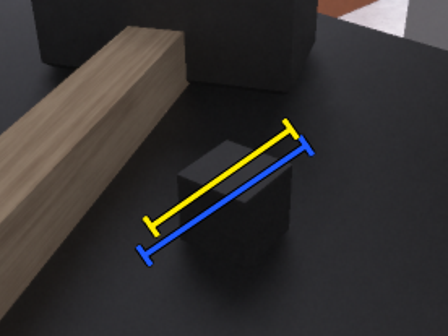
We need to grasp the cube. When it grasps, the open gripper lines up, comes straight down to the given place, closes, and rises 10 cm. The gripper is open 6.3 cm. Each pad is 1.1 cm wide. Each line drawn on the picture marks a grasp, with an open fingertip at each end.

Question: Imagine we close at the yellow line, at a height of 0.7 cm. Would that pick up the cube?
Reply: No
